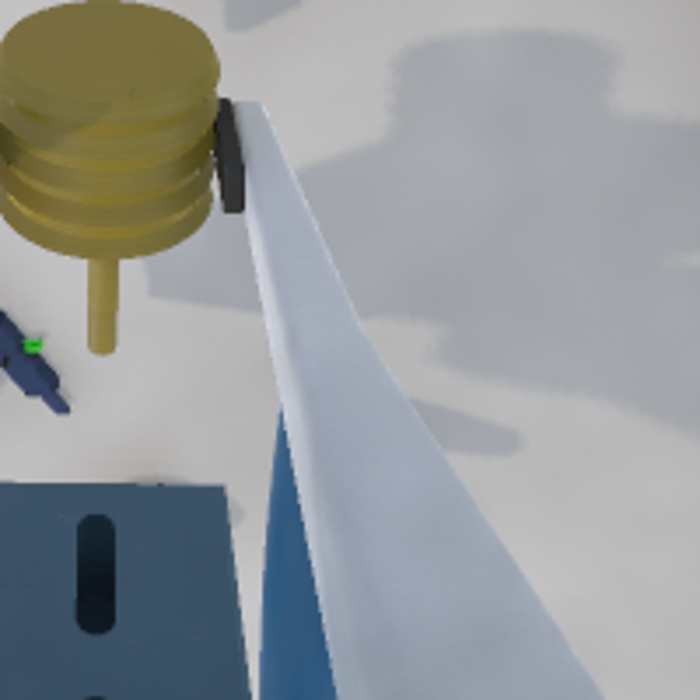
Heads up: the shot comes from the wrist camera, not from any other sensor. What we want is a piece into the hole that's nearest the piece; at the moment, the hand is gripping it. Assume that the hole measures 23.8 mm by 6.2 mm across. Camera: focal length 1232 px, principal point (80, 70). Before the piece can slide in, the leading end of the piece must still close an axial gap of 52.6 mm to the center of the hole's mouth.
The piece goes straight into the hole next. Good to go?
Yes. It's lined up and straight, so guide it straight in.
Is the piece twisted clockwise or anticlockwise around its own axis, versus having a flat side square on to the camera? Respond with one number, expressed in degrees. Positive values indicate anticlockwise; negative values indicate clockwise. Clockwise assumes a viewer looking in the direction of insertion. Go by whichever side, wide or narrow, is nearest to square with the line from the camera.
1
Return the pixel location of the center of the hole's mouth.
(96, 571)
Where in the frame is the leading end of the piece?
(101, 308)
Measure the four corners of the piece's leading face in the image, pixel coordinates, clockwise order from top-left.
(88, 265), (114, 265), (116, 355), (87, 354)
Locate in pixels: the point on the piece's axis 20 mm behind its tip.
(104, 186)
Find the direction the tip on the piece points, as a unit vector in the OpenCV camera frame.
[-0.01, 0.89, 0.45]
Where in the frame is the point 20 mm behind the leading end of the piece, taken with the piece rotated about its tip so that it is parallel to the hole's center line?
(104, 186)
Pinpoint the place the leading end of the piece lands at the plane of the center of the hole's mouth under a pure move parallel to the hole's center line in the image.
(96, 574)
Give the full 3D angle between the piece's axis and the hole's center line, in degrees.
0°
